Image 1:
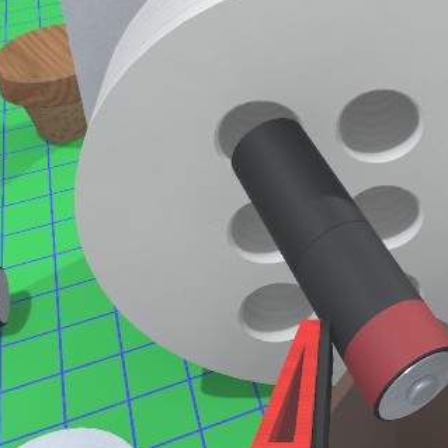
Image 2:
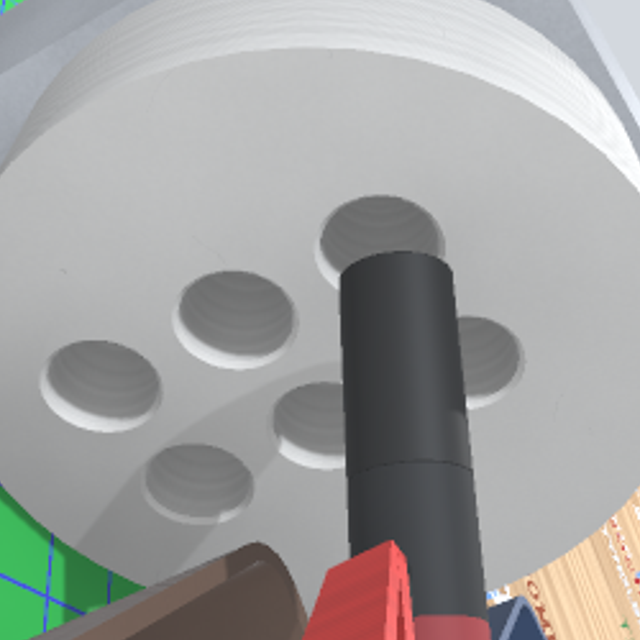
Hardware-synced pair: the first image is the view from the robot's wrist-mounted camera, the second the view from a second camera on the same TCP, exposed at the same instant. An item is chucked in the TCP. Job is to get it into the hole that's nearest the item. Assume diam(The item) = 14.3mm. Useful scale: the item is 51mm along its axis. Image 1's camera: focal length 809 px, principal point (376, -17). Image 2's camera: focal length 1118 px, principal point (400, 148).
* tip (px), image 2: (395, 276)
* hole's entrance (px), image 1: (260, 138)
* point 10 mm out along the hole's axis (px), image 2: (379, 298)
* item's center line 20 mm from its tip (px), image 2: (406, 431)
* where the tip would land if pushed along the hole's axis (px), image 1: (267, 131)
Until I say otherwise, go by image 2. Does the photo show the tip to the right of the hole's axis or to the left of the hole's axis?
right
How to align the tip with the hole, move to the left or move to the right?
left
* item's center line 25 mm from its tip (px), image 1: (333, 251)
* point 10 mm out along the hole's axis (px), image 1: (260, 173)
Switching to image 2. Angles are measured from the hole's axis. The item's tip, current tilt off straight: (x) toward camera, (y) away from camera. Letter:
x
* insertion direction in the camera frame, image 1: [-0.13, -0.43, 0.89]
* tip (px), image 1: (267, 148)
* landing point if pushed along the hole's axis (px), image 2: (395, 253)
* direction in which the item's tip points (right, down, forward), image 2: [-0.07, -0.83, 0.56]
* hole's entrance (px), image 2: (379, 250)
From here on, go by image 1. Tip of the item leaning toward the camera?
Yes
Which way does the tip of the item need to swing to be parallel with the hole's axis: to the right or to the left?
right
